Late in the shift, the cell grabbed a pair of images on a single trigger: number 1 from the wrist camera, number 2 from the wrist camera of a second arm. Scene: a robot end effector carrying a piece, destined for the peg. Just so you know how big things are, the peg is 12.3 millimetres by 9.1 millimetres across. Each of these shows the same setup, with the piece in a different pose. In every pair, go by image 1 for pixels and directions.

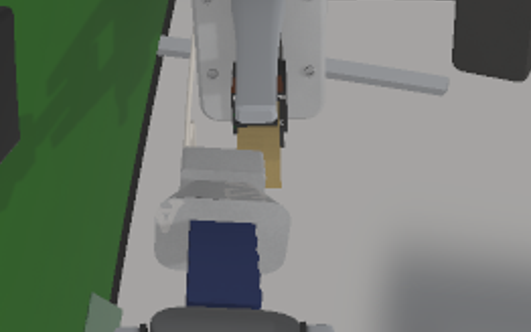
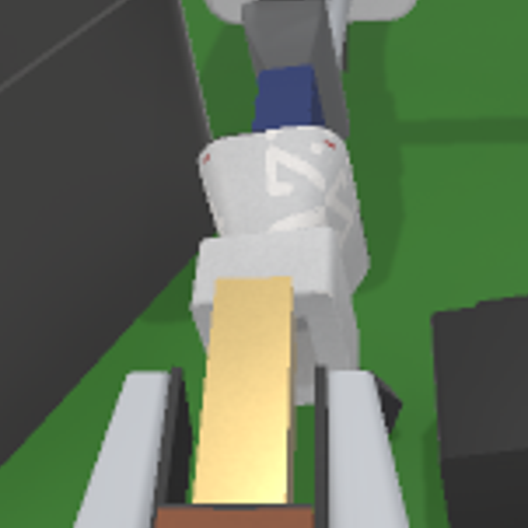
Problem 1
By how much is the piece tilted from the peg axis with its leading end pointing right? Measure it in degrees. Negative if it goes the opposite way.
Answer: -3
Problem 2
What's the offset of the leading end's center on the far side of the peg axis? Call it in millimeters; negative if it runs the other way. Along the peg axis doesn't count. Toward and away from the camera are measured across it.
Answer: -0.7
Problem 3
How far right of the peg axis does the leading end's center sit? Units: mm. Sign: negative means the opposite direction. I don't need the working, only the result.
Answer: -10.3
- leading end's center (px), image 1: [220, 177]
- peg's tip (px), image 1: [258, 174]

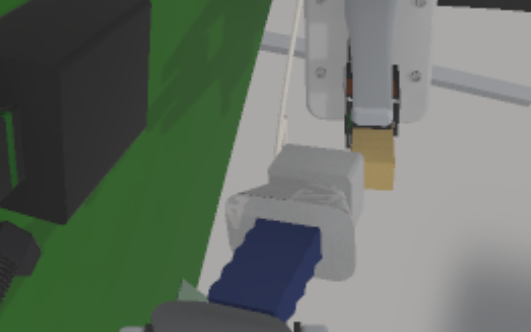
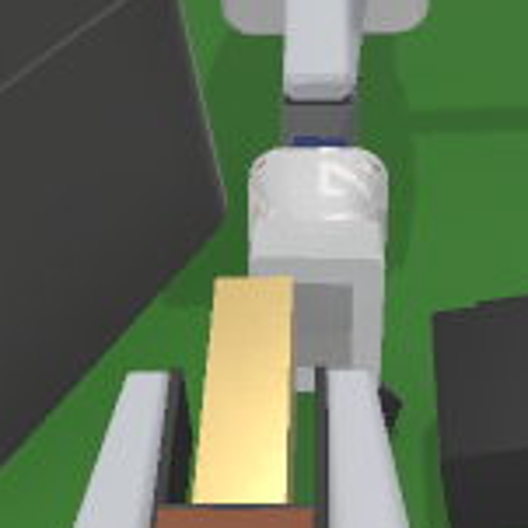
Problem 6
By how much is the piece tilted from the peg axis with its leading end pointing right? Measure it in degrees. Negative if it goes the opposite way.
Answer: 14
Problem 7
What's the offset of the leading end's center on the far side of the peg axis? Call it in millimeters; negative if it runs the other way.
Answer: -6.4
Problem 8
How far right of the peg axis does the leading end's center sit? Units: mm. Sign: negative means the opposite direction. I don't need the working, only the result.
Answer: -13.0
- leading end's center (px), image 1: [324, 177]
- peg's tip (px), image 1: [372, 176]

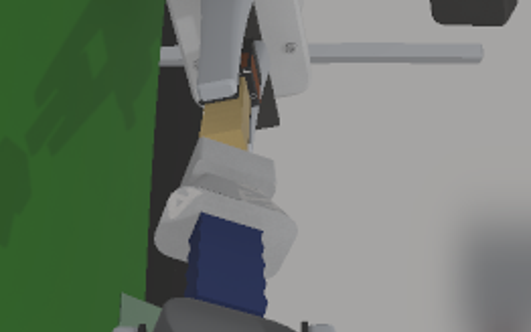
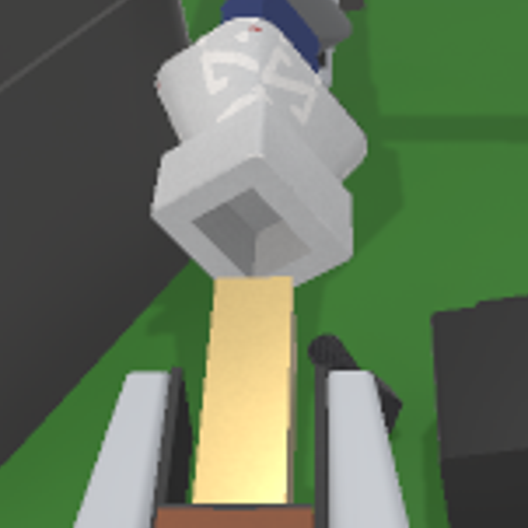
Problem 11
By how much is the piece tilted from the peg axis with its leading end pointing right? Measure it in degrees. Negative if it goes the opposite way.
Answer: -2
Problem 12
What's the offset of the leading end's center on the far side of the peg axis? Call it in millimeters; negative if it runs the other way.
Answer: 0.8
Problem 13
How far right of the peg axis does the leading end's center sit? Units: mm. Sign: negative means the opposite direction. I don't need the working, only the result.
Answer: 1.5
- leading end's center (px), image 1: [226, 175]
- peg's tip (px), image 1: [223, 146]

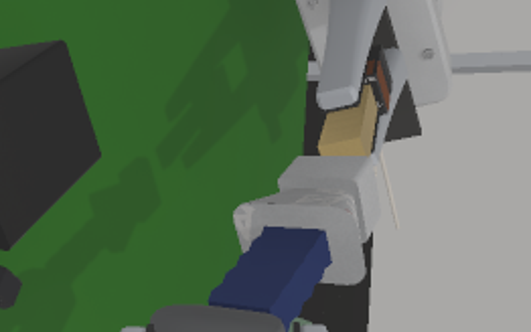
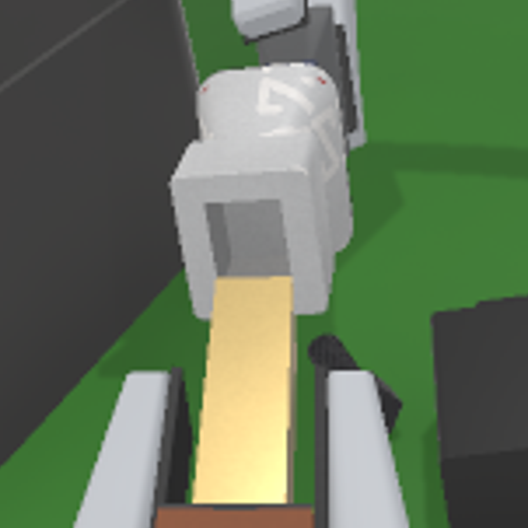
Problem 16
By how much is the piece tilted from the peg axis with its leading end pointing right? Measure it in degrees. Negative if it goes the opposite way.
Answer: 13
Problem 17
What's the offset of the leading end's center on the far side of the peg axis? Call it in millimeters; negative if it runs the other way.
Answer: 1.5
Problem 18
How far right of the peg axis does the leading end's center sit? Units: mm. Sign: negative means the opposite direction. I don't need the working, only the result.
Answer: 0.8
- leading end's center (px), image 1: [339, 186]
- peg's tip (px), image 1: [343, 155]

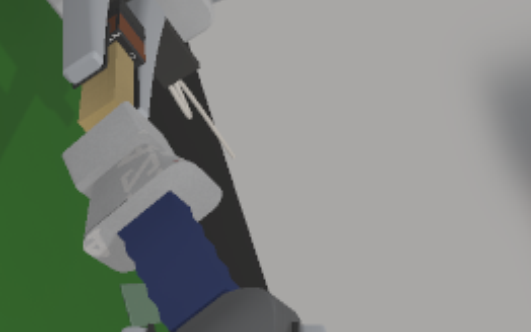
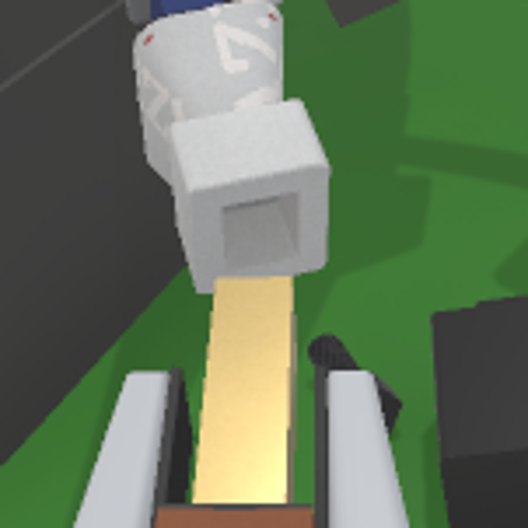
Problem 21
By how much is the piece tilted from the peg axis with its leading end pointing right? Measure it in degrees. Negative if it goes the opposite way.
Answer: -20
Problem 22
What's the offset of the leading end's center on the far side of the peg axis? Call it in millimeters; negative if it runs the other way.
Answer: -1.7
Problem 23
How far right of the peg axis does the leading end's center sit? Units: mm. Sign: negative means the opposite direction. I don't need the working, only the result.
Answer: 2.0
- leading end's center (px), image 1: [113, 144]
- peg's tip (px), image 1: [106, 122]
